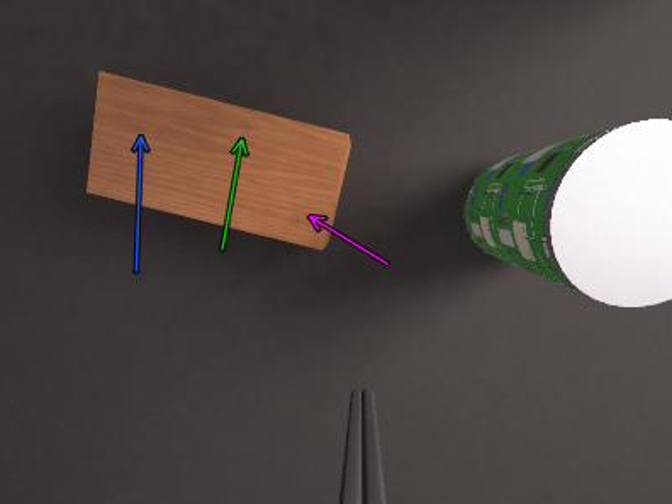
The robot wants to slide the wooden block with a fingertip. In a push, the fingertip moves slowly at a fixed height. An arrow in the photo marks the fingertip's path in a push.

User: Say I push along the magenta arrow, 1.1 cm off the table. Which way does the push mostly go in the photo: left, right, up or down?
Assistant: left

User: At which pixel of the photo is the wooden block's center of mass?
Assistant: (228, 167)

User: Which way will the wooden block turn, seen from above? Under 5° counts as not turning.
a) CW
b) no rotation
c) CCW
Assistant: b
